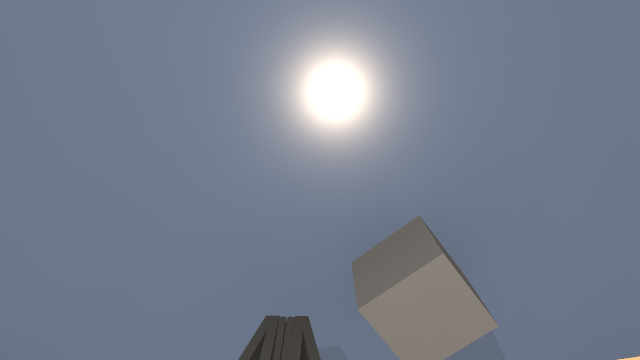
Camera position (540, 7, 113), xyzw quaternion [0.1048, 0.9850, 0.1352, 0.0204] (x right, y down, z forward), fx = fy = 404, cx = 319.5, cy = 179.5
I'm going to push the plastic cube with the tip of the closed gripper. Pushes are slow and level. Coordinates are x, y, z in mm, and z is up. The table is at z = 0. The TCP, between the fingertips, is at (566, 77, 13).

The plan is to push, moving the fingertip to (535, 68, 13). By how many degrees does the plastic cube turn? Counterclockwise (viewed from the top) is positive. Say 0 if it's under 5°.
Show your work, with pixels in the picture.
The push goes from (287, 333) to (388, 286).
In the picture, it goes mostly right.
The center of mass is at (417, 290).
The push's line passes above the center of mass.
Pushing right, above the center of mass, turns it clockwise.
Answer: -36
